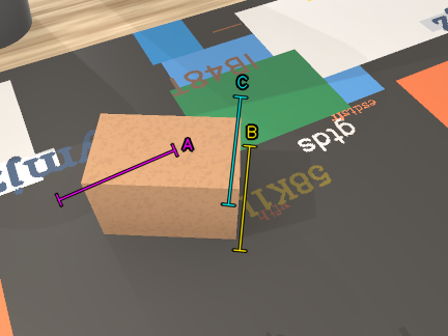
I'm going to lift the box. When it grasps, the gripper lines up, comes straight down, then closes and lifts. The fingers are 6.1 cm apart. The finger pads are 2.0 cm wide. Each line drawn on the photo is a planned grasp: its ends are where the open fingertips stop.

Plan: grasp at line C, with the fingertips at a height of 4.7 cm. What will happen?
The fingers miss it, and close on air.
